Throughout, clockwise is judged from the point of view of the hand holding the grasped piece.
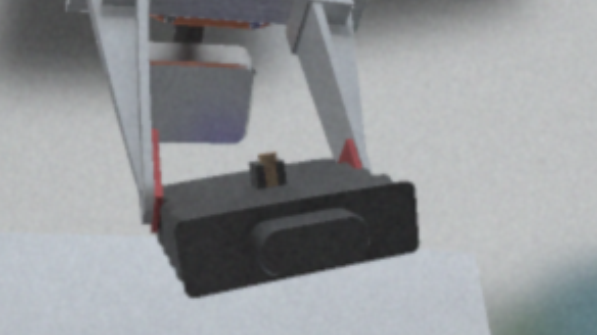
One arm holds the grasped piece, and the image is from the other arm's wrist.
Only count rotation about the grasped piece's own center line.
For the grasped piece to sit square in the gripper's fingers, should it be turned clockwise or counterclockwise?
Counterclockwise
